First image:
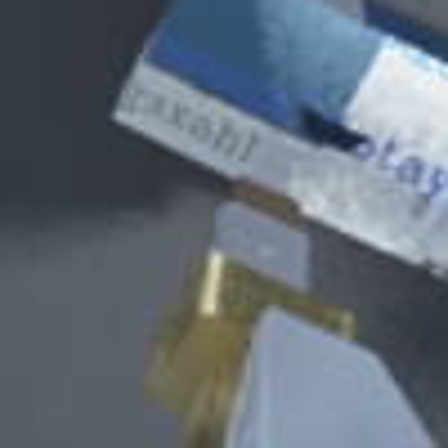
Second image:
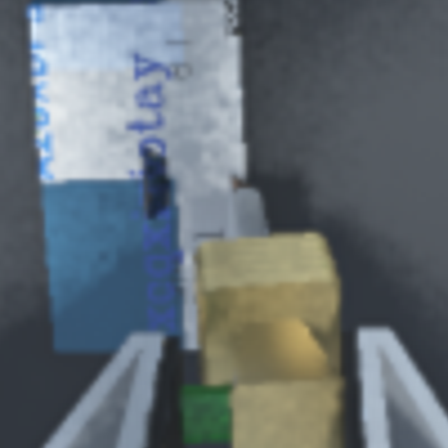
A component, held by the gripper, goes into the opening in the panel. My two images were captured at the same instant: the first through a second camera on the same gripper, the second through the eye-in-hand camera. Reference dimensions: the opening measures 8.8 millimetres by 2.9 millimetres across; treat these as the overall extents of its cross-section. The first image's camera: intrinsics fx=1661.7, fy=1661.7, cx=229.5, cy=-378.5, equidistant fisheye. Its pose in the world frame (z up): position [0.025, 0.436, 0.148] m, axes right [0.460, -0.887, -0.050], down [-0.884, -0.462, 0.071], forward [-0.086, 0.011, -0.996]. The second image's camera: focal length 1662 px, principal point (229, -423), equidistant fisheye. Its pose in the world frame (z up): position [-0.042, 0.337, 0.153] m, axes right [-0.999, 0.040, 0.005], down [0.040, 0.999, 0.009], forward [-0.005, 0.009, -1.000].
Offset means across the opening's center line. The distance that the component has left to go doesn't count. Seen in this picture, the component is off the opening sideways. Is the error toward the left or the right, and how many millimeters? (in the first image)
Toward the left, 6 mm
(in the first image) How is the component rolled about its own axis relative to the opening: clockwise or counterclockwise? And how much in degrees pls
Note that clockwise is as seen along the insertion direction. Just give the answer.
0.0 deg
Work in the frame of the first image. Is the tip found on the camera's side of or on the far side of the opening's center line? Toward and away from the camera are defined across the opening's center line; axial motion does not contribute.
far side
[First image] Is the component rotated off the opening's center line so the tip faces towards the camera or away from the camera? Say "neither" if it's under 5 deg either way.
neither
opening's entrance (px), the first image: (327, 131)
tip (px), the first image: (266, 195)
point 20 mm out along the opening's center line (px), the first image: (328, 207)
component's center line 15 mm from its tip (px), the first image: (260, 263)
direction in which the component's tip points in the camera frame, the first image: [0.06, -0.13, 0.99]
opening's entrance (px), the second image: (156, 183)
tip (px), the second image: (241, 205)
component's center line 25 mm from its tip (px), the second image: (260, 298)
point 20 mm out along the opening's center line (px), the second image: (148, 256)
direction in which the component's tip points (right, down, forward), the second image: [-0.06, 0.01, 1.00]
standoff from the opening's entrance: 0.001 m
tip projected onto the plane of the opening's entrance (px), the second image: (241, 201)
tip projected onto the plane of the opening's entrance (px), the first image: (266, 190)
